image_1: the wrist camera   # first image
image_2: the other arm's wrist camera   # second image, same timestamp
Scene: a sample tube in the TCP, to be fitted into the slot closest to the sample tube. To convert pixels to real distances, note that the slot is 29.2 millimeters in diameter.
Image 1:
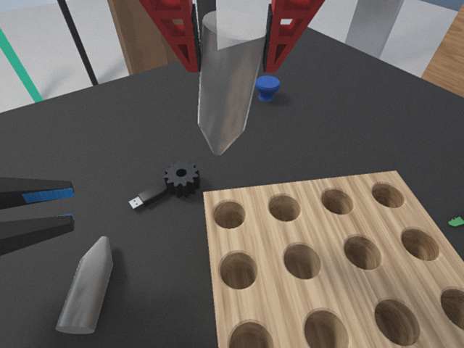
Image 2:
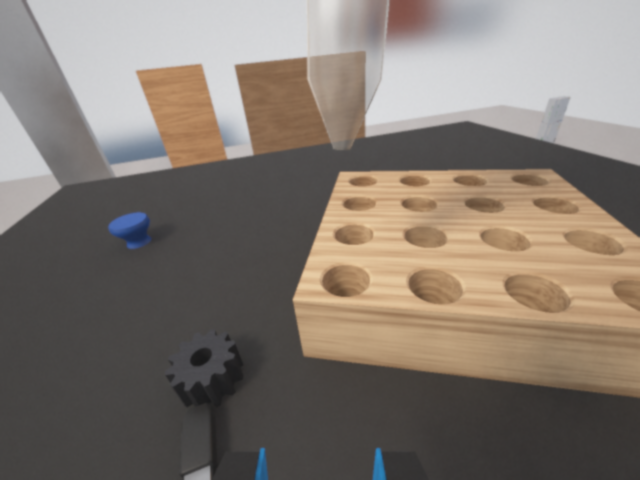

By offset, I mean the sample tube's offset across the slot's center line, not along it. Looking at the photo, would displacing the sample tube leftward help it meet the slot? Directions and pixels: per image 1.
No
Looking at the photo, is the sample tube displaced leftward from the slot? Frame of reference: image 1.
Yes
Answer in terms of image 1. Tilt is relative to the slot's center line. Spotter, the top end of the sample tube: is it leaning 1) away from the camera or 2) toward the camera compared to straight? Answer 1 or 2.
2
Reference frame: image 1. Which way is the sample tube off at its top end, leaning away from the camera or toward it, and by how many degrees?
Toward the camera, 3.1°
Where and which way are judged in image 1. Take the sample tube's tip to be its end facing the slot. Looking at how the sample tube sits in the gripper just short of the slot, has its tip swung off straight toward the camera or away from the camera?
Its tip has swung 3.1° away from the camera.
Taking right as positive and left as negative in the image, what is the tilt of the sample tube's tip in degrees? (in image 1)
-7.3°
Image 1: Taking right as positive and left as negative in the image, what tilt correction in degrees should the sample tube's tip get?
7.3°
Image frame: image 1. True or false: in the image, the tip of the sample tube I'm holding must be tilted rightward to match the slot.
True
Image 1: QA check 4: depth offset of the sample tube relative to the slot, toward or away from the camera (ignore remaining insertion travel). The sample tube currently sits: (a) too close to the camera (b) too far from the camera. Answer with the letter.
a
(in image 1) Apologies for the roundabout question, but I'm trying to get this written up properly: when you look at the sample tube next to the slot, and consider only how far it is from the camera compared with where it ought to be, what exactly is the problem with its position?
It's too close to the camera
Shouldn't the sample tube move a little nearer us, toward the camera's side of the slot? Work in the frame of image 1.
No
